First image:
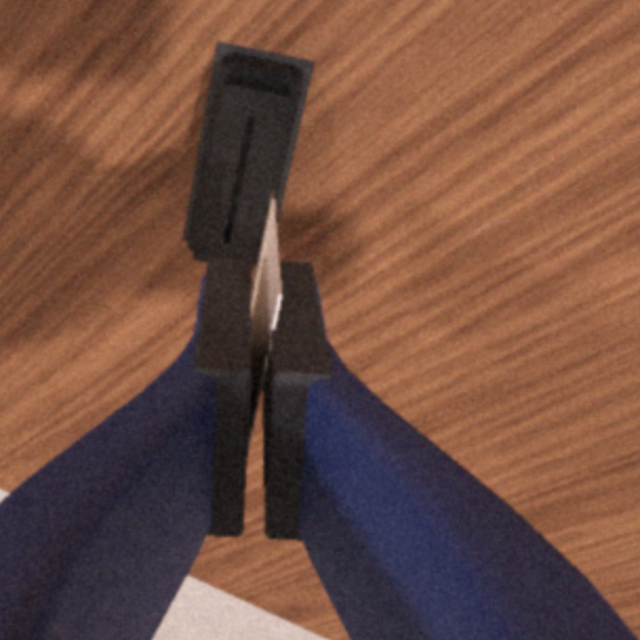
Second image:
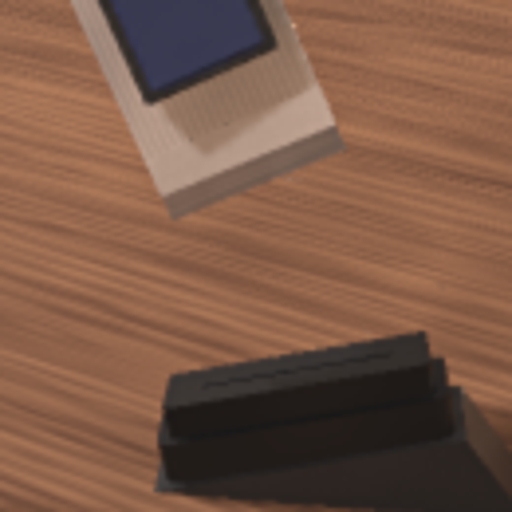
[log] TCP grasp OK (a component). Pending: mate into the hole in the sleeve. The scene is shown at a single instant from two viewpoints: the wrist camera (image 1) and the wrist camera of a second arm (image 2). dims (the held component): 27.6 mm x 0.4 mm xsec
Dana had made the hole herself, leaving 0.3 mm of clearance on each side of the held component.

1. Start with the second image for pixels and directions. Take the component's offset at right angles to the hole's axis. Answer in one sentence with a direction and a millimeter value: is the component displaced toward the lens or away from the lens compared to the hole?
It is displaced 6.3 mm away from the lens.
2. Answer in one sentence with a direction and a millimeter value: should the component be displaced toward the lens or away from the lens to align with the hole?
It should be displaced 6.3 mm toward the lens.
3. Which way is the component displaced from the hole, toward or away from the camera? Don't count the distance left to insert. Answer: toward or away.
away
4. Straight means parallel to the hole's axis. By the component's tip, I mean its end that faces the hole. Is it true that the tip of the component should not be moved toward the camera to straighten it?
Yes
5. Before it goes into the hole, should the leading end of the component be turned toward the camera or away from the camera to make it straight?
away
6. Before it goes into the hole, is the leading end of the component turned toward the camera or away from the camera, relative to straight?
toward
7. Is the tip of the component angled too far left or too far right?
Too far right
